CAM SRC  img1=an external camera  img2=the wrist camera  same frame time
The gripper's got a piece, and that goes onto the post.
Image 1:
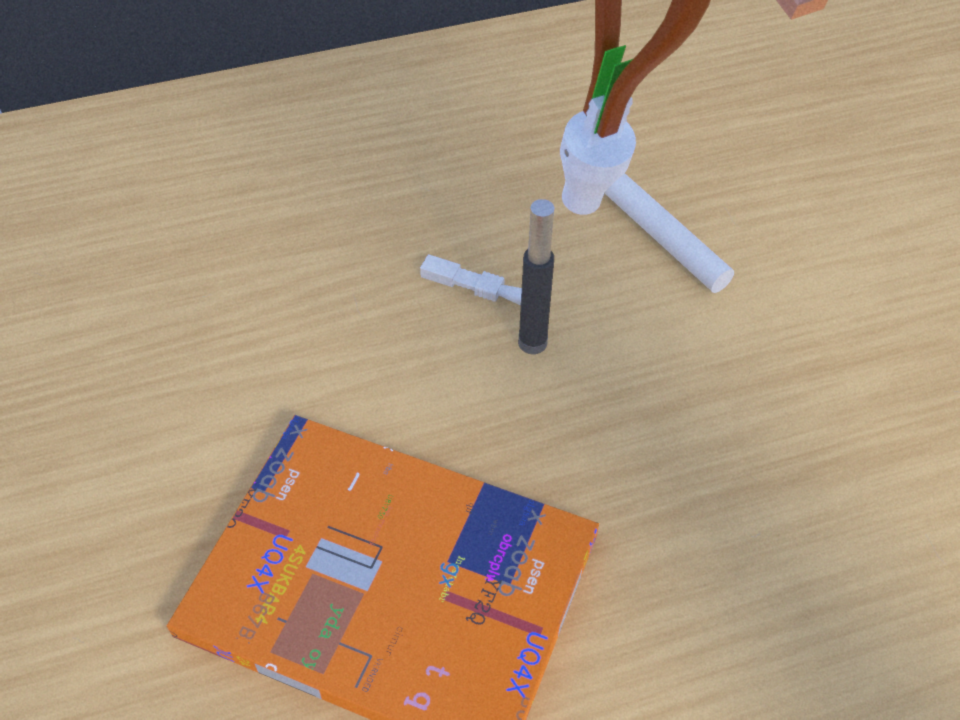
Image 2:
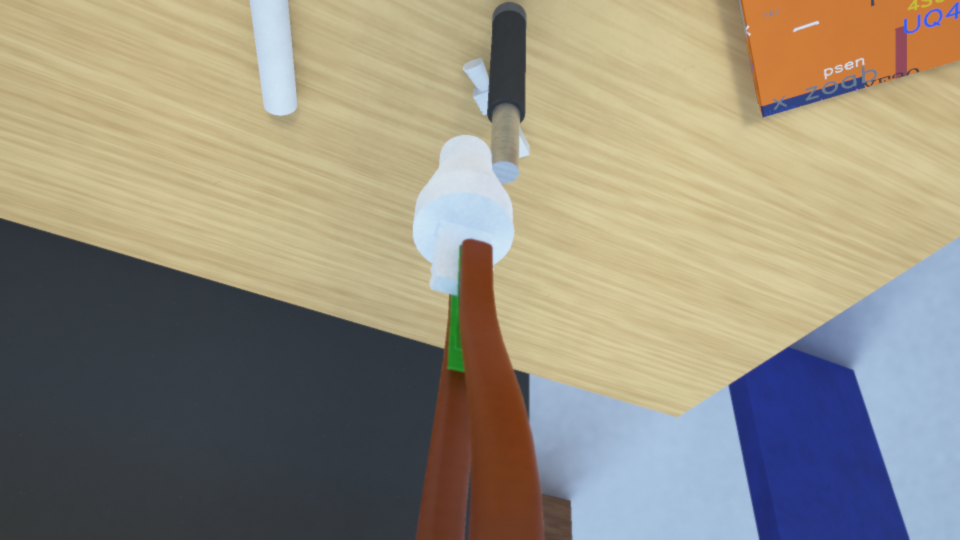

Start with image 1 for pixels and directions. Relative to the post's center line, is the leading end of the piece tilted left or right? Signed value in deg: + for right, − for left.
-6

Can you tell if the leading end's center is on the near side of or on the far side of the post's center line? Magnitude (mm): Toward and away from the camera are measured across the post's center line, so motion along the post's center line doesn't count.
Far side, 2.8 mm

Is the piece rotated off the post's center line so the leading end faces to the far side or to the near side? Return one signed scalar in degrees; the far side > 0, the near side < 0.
9

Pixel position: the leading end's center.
(581, 198)

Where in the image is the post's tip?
(542, 207)

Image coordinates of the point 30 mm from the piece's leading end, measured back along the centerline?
(595, 153)

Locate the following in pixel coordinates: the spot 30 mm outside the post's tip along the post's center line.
(546, 154)

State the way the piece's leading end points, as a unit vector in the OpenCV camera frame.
[-0.10, 0.45, 0.89]

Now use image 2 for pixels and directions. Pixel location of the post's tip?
(504, 172)

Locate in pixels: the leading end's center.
(465, 157)

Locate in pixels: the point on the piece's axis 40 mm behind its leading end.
(463, 234)

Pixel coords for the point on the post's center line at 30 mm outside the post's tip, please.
(501, 240)

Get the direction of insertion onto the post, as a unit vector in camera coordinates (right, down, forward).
[0.04, -0.78, 0.63]

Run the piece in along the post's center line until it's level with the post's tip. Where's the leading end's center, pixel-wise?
(466, 148)

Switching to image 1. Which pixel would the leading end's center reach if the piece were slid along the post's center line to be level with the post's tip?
(580, 206)
